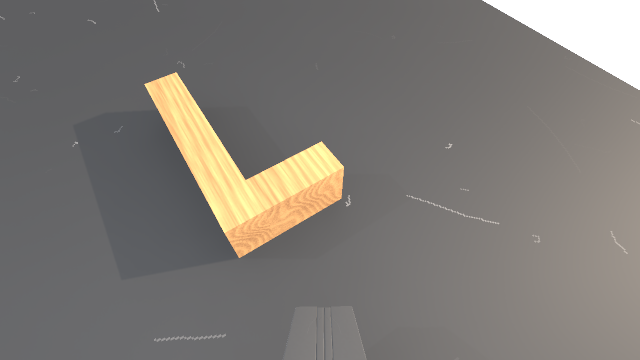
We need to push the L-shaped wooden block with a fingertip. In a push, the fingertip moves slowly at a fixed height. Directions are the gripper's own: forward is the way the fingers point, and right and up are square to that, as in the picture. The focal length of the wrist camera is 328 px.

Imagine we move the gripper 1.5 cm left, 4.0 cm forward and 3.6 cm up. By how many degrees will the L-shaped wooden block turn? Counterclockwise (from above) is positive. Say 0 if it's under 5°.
10

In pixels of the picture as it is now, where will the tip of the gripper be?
(279, 175)

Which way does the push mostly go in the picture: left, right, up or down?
up

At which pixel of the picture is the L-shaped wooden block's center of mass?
(228, 164)

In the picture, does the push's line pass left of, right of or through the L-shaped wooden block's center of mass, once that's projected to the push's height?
Right of it

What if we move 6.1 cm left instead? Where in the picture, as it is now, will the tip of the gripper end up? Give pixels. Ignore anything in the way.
(98, 340)

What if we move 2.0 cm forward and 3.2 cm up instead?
(322, 200)

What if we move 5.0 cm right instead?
(510, 335)
